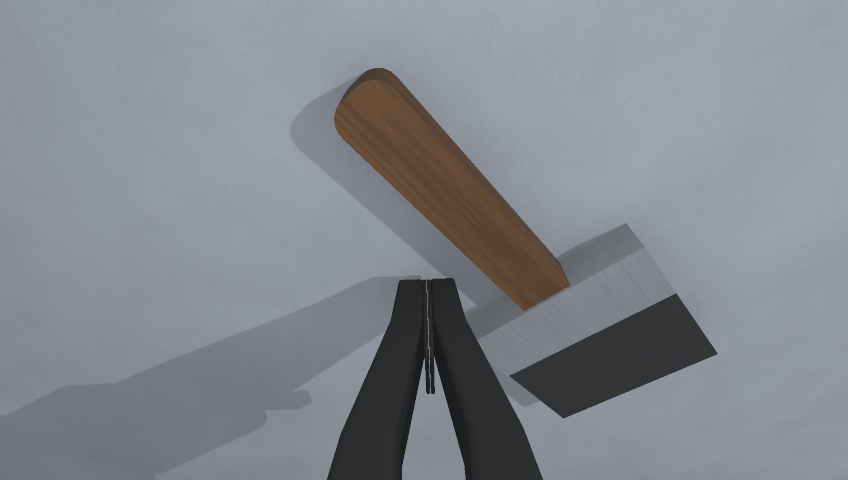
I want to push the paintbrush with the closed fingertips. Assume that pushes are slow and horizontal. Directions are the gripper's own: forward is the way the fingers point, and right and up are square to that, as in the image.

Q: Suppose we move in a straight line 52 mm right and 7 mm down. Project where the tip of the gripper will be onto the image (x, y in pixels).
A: (574, 308)

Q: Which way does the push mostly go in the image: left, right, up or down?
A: right

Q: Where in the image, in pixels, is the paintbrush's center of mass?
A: (557, 302)

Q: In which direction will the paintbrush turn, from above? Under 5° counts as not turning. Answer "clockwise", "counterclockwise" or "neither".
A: neither

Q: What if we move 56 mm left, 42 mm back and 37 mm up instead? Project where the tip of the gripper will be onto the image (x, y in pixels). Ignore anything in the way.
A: (154, 330)

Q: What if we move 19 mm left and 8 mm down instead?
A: (374, 316)
